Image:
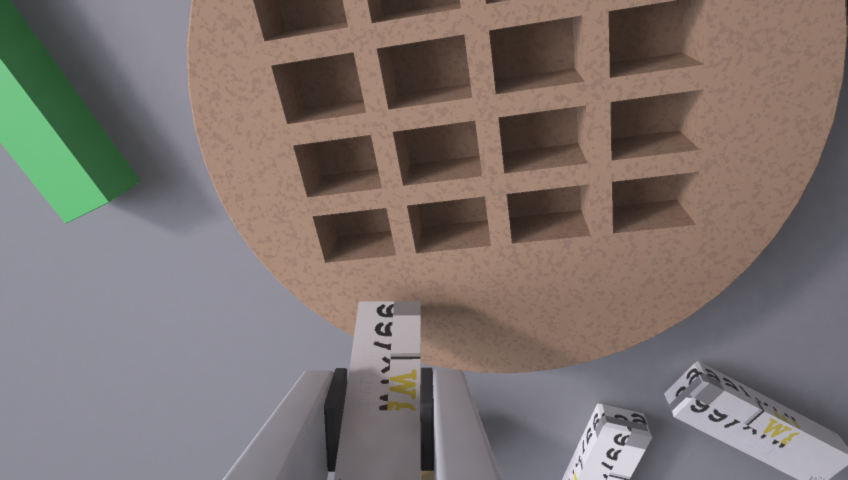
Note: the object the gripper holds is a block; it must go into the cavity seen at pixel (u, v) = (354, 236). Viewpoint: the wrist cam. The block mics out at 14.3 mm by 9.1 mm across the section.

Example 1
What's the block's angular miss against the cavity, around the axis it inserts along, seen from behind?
9 degrees clockwise
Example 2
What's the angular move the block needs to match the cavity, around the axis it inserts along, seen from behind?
9 degrees counterclockwise
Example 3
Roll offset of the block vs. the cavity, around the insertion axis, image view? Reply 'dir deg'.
cw 9
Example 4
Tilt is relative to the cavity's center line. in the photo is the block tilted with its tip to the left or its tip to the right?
left
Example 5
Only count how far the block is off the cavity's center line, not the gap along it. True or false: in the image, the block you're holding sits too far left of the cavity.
False
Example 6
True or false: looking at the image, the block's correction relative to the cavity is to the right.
False
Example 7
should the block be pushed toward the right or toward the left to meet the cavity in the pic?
toward the left
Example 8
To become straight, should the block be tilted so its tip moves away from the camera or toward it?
It should be tilted so its tip moves away from the camera.
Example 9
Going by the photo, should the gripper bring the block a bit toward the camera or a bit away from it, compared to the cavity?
A bit toward the camera, 14 mm.
